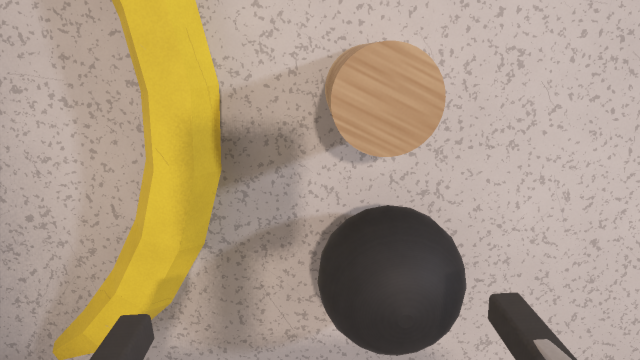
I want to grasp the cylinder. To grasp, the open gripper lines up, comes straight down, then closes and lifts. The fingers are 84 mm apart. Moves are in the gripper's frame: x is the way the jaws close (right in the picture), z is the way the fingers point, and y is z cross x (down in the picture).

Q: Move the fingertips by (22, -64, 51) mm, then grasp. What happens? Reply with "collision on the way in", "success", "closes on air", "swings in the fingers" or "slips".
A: slips

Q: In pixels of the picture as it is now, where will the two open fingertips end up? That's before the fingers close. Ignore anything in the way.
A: (245, 52) and (505, 39)

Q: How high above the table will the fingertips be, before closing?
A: 25 mm

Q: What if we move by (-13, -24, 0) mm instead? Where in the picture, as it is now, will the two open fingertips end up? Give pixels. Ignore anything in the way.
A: (79, 243) and (437, 223)

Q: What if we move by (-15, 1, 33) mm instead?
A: (141, 267) and (399, 253)
